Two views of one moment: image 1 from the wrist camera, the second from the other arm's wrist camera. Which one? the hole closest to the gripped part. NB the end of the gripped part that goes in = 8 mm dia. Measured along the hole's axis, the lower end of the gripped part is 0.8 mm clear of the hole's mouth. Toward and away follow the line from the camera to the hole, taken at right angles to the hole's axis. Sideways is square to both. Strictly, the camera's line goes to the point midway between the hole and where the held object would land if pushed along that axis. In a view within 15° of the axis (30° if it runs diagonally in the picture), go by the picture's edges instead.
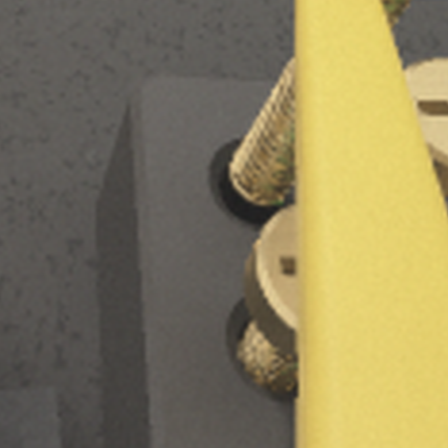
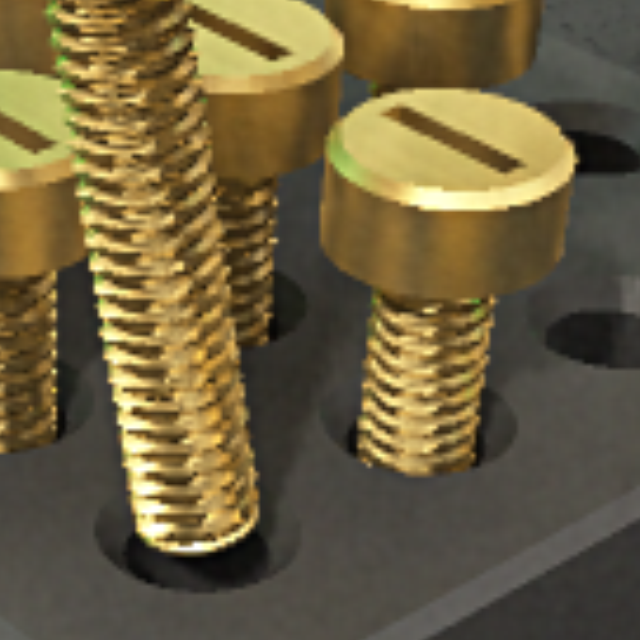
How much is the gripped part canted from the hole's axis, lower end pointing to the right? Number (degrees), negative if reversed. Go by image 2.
9.6
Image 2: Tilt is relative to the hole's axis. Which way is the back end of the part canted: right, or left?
It's canted left.
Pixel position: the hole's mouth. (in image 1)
(257, 183)
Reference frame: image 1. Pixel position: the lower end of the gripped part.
(257, 179)
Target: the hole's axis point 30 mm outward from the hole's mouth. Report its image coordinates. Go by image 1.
(321, 52)
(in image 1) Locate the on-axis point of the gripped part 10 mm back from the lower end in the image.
(286, 133)
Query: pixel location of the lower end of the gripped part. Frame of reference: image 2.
(198, 522)
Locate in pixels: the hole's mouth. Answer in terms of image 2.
(198, 530)
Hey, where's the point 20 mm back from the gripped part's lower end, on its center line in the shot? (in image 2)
(153, 232)
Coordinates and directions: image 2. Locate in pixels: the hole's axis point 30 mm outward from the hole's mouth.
(219, 78)
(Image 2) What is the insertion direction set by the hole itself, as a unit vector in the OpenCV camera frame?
[-0.01, 0.73, 0.68]
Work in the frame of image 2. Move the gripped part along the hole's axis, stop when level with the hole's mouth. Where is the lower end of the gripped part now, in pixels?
(197, 532)
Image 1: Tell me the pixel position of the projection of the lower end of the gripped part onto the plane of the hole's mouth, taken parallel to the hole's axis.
(256, 182)
